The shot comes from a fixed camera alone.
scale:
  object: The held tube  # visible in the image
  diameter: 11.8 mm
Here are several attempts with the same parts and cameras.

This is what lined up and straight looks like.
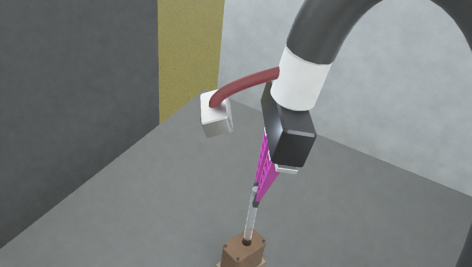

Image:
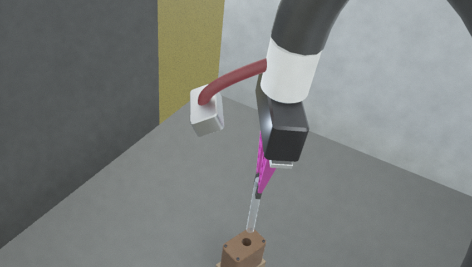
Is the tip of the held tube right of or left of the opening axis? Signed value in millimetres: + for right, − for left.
1.6
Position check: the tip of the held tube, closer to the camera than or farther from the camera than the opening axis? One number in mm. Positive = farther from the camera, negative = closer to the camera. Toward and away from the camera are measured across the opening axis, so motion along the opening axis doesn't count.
0.9
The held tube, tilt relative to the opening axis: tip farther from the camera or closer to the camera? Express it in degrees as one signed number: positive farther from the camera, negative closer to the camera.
0
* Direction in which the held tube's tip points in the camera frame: [-0.10, 0.78, 0.62]

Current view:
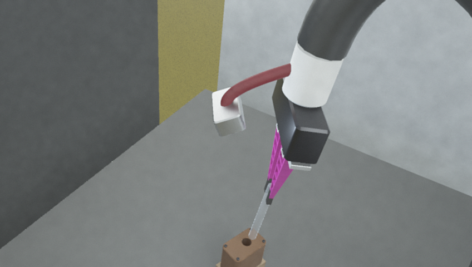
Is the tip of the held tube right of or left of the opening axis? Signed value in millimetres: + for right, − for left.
6.6
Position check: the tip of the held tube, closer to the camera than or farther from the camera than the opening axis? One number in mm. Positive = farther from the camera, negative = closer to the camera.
-1.5
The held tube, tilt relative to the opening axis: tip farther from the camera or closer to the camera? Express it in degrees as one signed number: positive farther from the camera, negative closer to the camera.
-5
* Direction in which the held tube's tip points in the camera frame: [-0.24, 0.80, 0.55]

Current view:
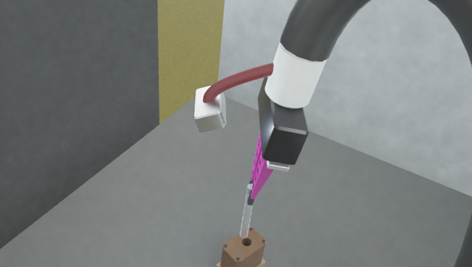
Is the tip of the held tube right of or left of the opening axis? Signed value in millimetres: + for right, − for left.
-6.4
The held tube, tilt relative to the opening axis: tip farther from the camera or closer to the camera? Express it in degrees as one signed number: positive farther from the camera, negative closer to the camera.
0
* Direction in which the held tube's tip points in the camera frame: [-0.09, 0.78, 0.62]

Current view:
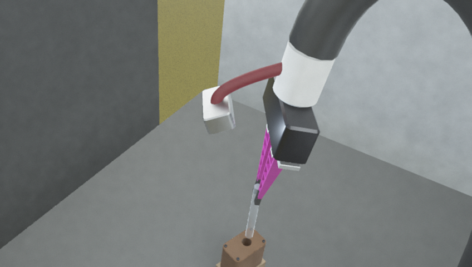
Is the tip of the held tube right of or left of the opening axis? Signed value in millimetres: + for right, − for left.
1.7
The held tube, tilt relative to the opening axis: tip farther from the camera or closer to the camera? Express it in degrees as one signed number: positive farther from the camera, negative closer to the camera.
0
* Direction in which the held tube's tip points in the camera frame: [-0.10, 0.78, 0.62]

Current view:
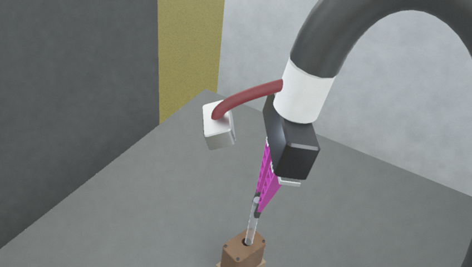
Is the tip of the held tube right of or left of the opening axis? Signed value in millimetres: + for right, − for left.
3.2
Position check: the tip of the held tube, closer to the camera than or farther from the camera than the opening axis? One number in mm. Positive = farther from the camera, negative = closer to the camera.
-1.1
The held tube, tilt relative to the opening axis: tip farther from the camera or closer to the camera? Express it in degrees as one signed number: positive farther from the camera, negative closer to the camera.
5
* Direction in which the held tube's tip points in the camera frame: [-0.10, 0.72, 0.68]

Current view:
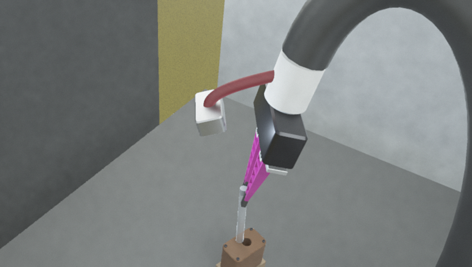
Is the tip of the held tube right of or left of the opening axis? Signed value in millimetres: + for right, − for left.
-11.3
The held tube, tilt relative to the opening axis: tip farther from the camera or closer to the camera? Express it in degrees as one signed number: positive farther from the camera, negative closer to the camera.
-4
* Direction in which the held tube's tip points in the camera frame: [-0.05, 0.83, 0.55]

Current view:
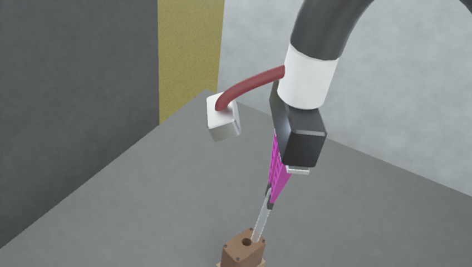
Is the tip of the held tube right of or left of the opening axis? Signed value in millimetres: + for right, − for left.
11.5
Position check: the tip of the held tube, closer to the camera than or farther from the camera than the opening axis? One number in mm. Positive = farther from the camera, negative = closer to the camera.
-8.8
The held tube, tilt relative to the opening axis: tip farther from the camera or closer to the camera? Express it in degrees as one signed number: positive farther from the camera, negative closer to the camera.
-2
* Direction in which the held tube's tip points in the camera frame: [-0.20, 0.77, 0.60]
